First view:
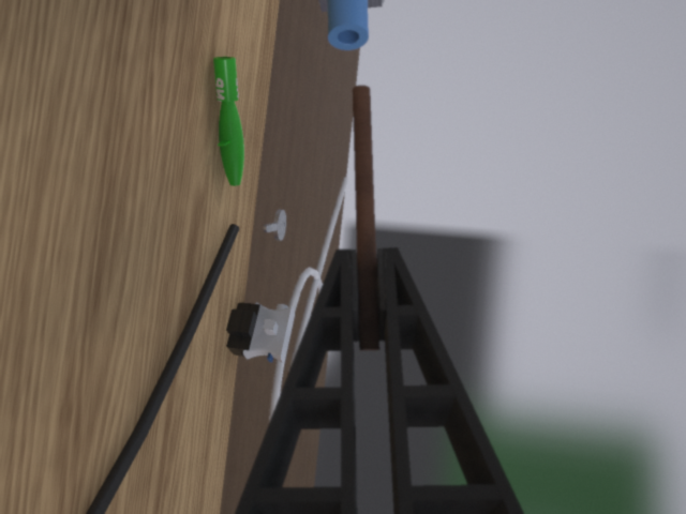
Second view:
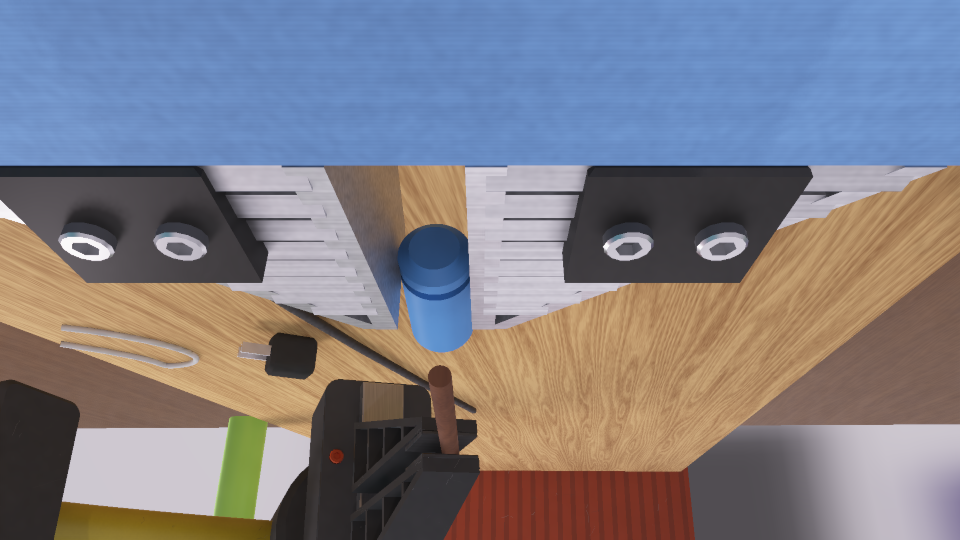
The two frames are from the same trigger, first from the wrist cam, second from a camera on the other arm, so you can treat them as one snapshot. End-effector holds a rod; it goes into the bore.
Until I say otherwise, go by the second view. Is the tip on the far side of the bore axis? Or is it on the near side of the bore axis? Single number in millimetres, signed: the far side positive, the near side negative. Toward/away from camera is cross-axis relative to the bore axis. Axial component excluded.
-2.8

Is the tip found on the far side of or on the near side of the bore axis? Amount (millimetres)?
2.8 mm to the near side

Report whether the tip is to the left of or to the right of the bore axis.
Left

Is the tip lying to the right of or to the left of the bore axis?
Left

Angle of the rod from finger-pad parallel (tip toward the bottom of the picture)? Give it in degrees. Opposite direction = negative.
0
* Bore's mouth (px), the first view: [348, 37]
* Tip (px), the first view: [361, 89]
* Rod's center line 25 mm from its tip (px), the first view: [364, 181]
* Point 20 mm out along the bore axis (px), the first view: [350, 105]
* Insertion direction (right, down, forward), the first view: [-0.02, -0.97, 0.23]
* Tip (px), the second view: [439, 376]
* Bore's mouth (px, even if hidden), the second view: [442, 323]
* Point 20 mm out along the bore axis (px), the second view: [447, 368]
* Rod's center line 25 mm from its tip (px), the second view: [445, 418]
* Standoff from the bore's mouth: 16.5 mm
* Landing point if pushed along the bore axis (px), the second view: [434, 339]
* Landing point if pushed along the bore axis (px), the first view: [359, 33]
